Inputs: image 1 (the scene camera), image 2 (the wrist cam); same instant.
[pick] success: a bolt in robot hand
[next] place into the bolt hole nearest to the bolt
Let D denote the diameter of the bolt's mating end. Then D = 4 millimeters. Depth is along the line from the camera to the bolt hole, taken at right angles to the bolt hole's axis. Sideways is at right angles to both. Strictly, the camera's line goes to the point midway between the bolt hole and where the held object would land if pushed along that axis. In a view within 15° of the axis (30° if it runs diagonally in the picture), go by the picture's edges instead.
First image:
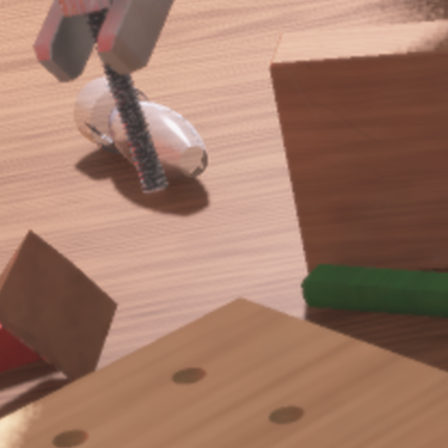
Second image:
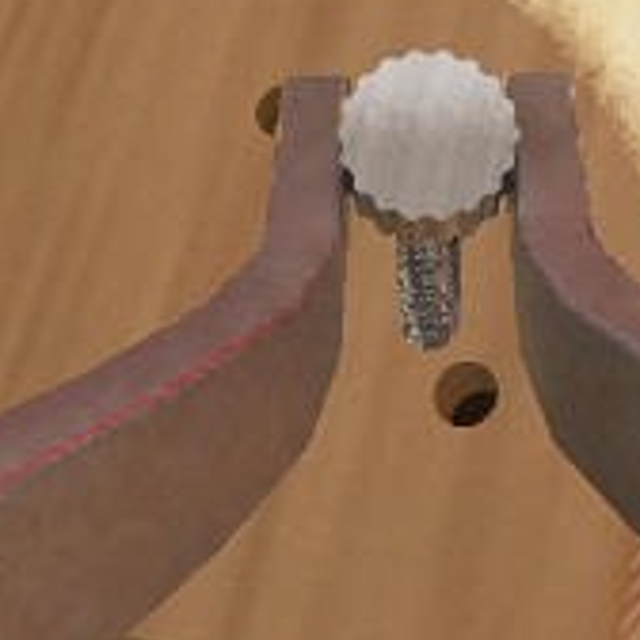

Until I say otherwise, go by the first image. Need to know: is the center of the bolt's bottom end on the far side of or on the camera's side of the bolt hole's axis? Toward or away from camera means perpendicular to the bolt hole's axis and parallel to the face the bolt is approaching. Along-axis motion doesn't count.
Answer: far side
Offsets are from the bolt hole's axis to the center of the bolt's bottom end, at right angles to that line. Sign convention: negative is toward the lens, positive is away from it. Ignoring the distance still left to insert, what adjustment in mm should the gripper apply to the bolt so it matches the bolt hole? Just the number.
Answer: -6.4
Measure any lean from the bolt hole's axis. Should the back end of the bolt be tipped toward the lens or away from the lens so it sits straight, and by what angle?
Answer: Toward the lens, 11°
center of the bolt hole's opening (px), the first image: (189, 375)
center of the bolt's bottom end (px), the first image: (156, 189)
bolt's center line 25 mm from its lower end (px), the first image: (102, 27)
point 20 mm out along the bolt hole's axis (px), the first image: (162, 260)
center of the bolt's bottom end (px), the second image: (429, 322)
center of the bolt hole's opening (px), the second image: (465, 393)
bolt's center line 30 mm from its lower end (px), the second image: (428, 146)
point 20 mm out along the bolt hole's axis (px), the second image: (411, 296)
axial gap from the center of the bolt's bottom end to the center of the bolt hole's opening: 28.7 mm
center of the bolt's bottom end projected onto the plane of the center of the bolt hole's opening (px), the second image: (506, 461)
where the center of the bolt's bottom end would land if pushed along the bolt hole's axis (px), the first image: (193, 356)
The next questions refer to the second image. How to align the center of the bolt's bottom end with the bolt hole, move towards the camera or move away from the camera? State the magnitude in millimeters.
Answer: away, 6.5 mm
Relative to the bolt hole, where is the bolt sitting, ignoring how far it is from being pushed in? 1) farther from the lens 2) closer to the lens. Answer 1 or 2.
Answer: 2
